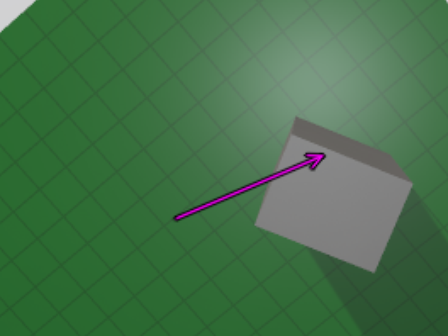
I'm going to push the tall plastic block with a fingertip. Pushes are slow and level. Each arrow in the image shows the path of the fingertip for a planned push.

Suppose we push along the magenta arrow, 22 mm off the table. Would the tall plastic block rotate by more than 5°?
Yes
